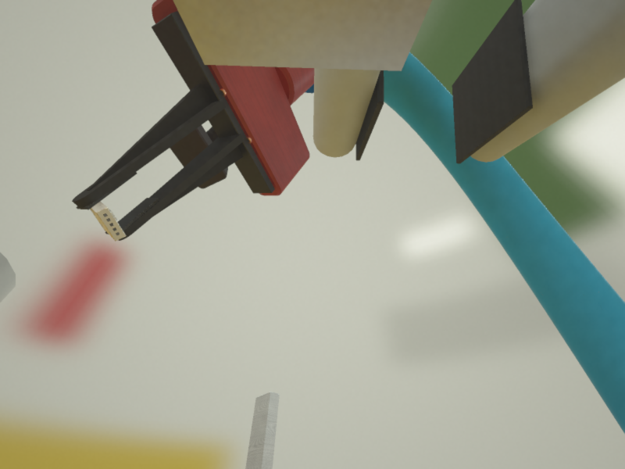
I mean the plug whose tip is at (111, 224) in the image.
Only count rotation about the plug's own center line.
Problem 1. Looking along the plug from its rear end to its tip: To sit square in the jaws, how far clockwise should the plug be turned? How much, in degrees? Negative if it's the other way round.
13

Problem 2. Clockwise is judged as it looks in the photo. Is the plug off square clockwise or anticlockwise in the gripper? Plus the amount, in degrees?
Clockwise, 13 degrees

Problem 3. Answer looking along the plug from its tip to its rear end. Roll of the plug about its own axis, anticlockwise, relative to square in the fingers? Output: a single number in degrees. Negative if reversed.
-13
